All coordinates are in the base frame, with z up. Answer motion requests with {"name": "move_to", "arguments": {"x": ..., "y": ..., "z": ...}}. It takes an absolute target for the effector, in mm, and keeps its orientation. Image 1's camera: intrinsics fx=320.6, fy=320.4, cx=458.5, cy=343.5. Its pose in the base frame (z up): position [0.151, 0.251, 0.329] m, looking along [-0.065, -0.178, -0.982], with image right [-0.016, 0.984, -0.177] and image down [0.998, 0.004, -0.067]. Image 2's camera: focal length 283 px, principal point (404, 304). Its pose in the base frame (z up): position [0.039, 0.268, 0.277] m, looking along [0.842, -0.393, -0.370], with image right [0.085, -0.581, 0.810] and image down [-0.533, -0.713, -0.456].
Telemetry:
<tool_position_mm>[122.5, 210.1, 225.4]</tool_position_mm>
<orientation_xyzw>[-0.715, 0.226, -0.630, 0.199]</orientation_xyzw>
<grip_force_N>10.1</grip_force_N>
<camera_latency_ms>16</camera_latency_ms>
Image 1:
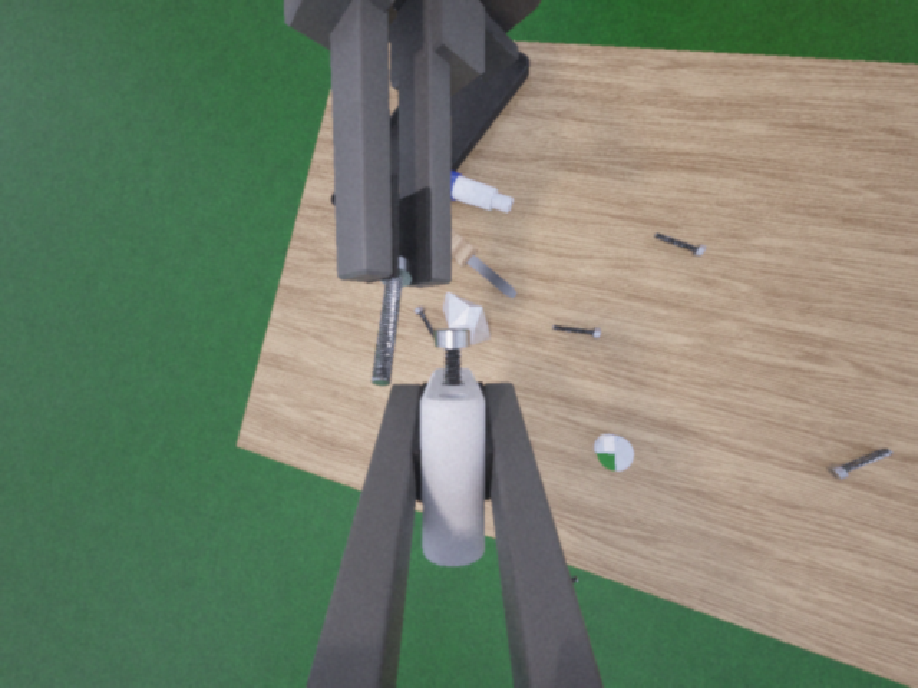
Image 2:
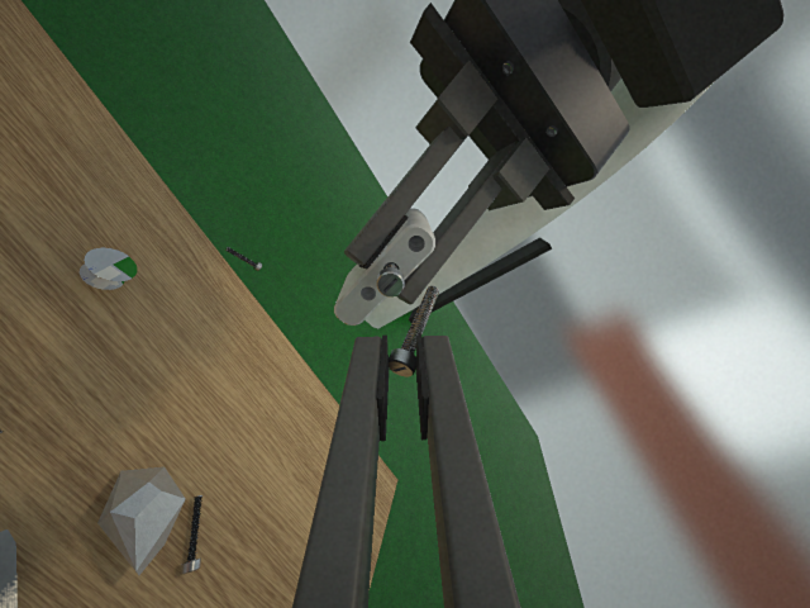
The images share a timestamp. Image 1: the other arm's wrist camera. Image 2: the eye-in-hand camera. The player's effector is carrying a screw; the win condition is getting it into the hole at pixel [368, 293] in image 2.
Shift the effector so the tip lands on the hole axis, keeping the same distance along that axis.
{"name": "move_to", "arguments": {"x": 119.2, "y": 226.0, "z": 199.0}}
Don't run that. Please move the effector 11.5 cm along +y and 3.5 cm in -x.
{"name": "move_to", "arguments": {"x": 87.5, "y": 325.1, "z": 225.4}}
